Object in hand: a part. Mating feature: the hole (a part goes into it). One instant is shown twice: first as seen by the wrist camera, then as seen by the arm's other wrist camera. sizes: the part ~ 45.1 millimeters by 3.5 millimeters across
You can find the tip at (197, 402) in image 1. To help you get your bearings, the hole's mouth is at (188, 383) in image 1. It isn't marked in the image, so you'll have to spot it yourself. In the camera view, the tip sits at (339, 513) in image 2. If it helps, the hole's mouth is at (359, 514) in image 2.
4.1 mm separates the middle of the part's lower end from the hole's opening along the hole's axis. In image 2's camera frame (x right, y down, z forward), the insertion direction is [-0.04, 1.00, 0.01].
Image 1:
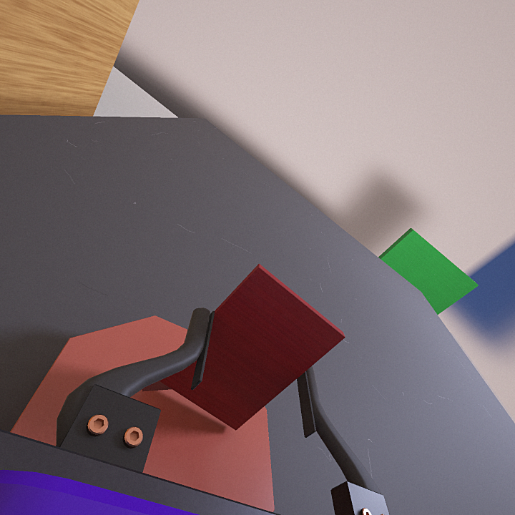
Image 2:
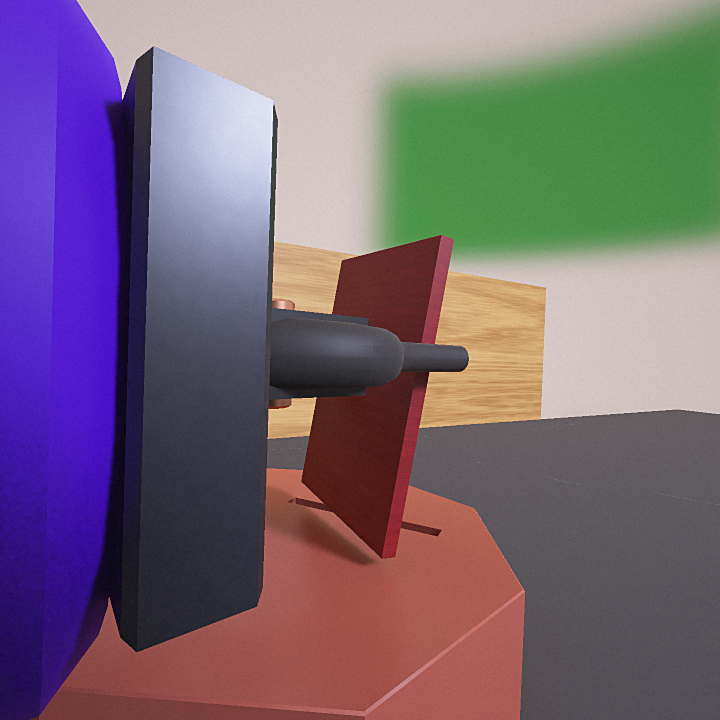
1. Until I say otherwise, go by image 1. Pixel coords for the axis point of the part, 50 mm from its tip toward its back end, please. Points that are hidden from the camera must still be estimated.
(271, 331)

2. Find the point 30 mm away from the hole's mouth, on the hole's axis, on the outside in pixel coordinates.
(222, 348)

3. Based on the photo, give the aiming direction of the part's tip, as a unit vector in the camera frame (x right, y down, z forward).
[-0.65, 0.70, 0.28]

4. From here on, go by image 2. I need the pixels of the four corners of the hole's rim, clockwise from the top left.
(287, 501), (295, 497), (441, 529), (437, 536)

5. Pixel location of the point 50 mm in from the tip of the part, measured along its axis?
(374, 322)

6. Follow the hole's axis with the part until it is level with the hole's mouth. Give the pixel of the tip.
(339, 528)

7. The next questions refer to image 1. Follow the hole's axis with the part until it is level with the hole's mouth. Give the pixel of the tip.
(192, 406)

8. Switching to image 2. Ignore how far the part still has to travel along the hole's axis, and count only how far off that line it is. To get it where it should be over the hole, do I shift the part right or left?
right

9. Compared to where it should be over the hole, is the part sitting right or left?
left

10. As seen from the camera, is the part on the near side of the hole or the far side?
near

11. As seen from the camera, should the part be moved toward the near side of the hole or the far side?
far

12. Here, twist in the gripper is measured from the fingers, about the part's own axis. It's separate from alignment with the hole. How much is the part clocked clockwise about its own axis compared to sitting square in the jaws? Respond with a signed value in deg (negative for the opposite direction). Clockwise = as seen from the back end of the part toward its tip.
8

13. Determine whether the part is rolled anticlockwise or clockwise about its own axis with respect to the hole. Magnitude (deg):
Clockwise, 34°

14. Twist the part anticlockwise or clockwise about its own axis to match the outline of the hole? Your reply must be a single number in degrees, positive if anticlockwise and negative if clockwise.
34

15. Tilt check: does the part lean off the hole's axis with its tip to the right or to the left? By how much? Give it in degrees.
Left, 8°

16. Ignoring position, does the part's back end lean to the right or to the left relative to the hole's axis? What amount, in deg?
Right, 8°

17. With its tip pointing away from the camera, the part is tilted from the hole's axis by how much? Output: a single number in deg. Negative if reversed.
-1
